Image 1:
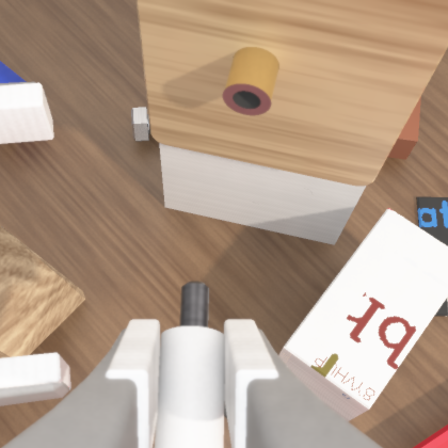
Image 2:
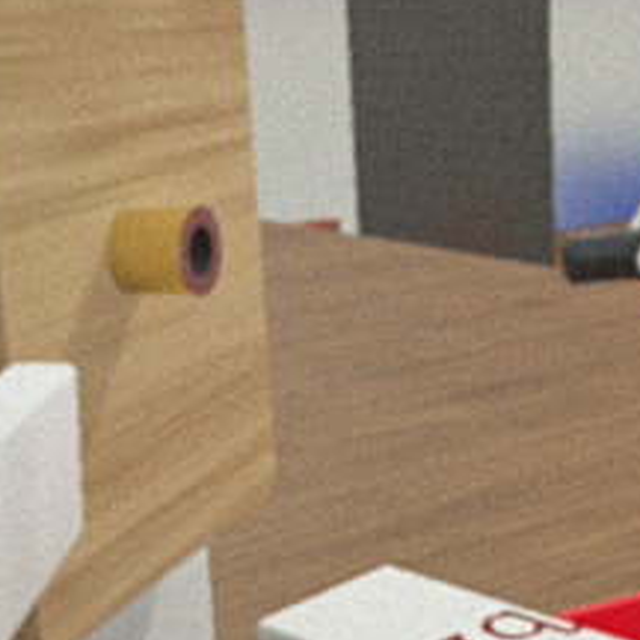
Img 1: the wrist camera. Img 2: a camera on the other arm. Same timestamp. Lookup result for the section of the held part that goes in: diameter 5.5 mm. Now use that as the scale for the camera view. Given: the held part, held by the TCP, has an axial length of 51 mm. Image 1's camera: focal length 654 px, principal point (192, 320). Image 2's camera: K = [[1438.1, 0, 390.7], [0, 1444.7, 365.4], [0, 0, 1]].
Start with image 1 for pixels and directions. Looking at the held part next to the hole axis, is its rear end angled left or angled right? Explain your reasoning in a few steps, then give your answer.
Leading end at (195, 285)
30 mm back along its center line: (189, 436)
If it were straight, that would be at (157, 434)
The difference has a component of 31.5 px right
At about 5.48 px/mm, that's 31.5 / 5.48 = 5.7 mm
Its rear end leans asin(5.7 / 30) = 11° that way, so its leading end points left
Answer: right
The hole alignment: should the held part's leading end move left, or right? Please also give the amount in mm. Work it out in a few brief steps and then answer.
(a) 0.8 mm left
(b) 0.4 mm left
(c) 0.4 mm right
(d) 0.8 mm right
Leading end at (195, 285), hole at (246, 100)
Gap along the axis ≈ 43.3 mm
Pushed straight in, it lands at (242, 100)
Its miss has a component of 3.8 px left
Scale that way ≈ 4.66 px/mm
Offset = 3.8 / 4.66 = 0.8 mm
Answer: d
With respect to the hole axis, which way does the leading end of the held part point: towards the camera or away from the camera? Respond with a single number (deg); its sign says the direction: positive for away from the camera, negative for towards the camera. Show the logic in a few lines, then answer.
If it were straight, the held part would be seen about 71° from end-on
It's seen about 66° from end-on
Its rear end leans 71 - 66 = 5° towards the camera, so its leading end points away from the camera
Answer: 5
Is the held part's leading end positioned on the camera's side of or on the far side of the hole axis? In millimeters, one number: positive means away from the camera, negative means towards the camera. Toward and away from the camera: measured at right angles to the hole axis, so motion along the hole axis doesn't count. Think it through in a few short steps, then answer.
Image 1: leading end at (195, 285), hole at (246, 100)
Image 2: leading end at (562, 261), hole at (200, 251)
Let g be the gap along the axis, d the offset away from image 1's camera, and s the offset to the right in image 1
s ≈ -0.8 mm
In image 1 it looks 35.7 mm out along the axis: 0.82 g + 0.57 d = 35.7
In image 2 it looks 0.5 mm across the axis (down is positive): 1.0 d - 0.1 s = 0.5
Solving: g = 43.2 mm, d = 0.4 mm
Answer: 0.4
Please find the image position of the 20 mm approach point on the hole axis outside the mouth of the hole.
(225, 181)
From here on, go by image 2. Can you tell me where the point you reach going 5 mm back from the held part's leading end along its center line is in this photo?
(609, 256)
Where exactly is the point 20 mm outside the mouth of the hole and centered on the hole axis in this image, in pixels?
(360, 253)
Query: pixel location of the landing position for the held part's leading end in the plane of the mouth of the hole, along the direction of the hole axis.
(197, 255)
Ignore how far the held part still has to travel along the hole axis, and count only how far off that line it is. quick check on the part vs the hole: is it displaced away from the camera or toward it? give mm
toward the camera, 0.8 mm
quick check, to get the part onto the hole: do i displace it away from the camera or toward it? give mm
away from the camera, 0.8 mm
